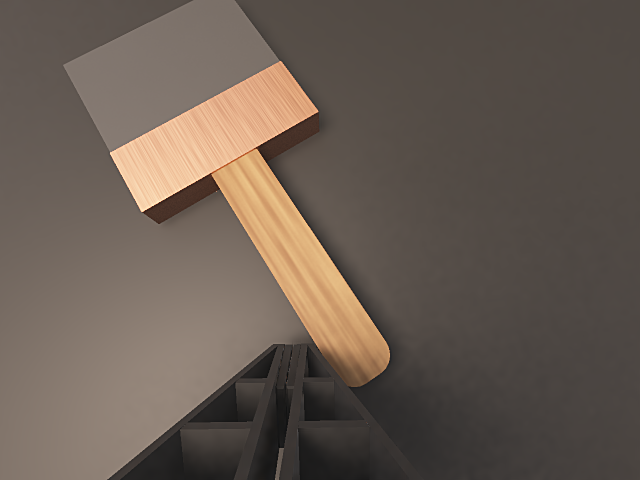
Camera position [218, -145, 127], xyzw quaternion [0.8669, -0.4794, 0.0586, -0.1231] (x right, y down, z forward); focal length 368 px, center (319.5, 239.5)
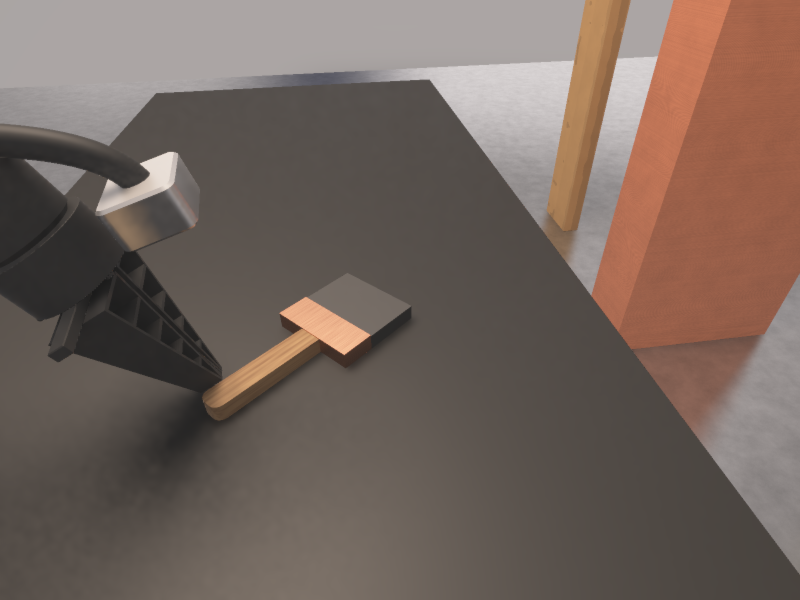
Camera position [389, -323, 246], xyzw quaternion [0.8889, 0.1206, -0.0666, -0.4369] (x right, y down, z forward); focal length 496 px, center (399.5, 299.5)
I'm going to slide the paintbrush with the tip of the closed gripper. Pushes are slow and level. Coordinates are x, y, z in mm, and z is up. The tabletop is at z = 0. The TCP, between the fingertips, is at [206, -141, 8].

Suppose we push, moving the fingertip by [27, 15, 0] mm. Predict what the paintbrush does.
It slides, and turns counterclockwise by about 10° (seen from above).
